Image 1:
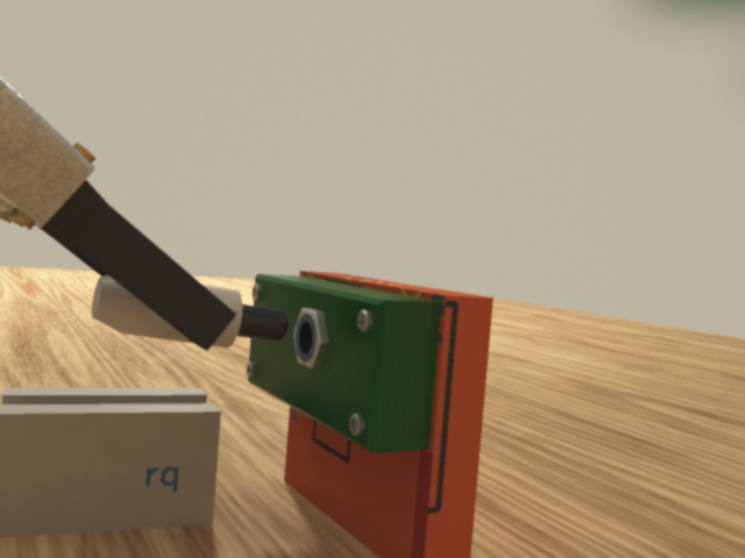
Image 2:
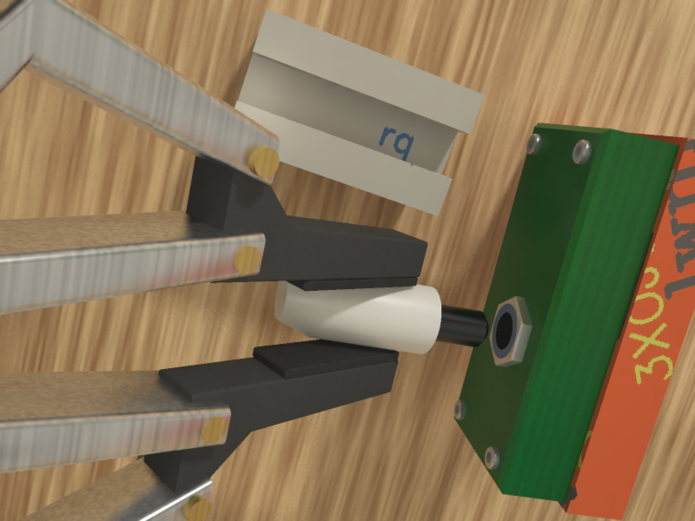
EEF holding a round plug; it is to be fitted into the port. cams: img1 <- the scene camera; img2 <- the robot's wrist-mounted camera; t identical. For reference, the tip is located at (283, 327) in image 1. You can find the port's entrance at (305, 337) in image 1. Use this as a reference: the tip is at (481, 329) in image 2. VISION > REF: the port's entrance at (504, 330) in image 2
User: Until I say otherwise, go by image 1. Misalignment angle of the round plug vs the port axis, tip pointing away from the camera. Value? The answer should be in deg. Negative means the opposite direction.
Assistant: -1

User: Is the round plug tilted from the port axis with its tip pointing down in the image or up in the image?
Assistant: Down

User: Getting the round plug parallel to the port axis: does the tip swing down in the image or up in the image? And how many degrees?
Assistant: Up, 7°

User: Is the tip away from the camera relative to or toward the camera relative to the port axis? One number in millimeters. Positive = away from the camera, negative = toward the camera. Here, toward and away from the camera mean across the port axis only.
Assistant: -0.3
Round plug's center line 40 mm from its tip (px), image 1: (125, 302)
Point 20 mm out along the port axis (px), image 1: (232, 337)
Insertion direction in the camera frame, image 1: [0.87, 0.05, 0.49]
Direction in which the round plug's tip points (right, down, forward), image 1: [0.86, 0.18, 0.47]
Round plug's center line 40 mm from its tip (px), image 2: (311, 301)
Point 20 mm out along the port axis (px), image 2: (421, 316)
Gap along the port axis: 6.5 mm
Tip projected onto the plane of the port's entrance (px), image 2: (508, 334)
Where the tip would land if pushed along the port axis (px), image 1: (306, 327)
